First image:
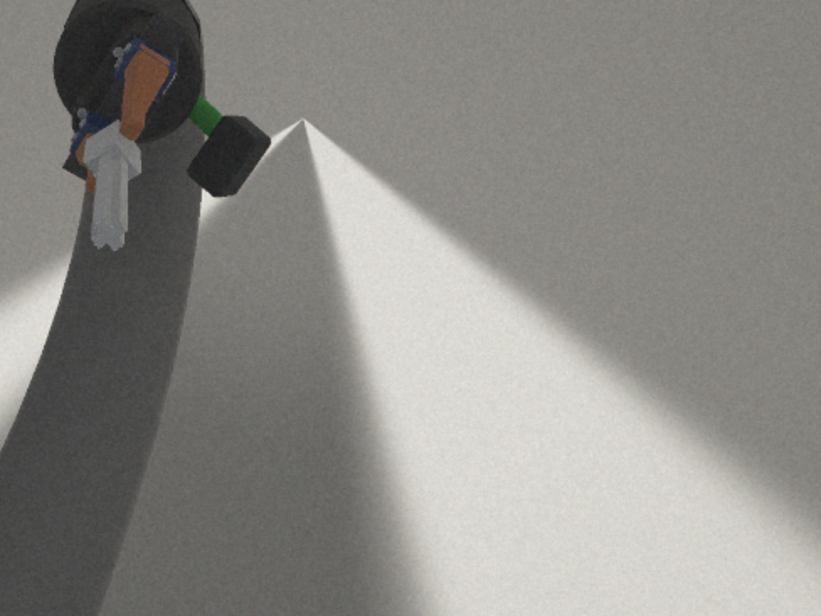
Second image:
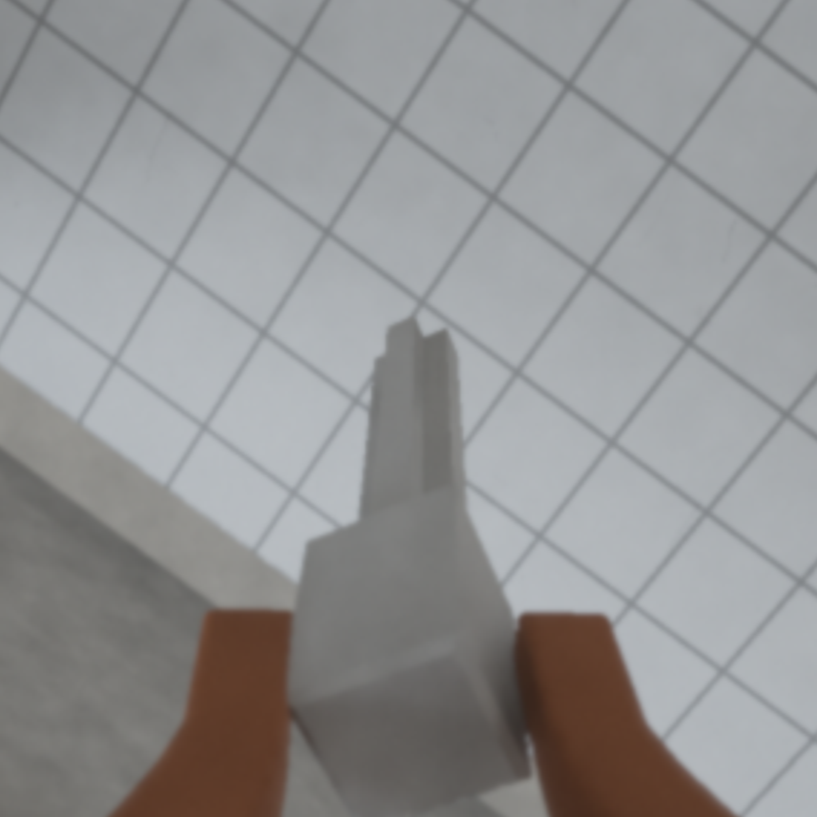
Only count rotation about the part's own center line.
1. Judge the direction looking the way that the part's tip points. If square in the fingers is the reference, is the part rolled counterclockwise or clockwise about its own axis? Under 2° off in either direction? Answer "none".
Counterclockwise
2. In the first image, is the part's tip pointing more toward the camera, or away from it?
Toward
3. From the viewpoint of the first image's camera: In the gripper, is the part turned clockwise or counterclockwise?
Clockwise
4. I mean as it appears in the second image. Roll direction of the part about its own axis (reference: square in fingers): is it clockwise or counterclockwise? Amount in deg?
Counterclockwise, 26°
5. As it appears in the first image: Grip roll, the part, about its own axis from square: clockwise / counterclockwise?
Clockwise
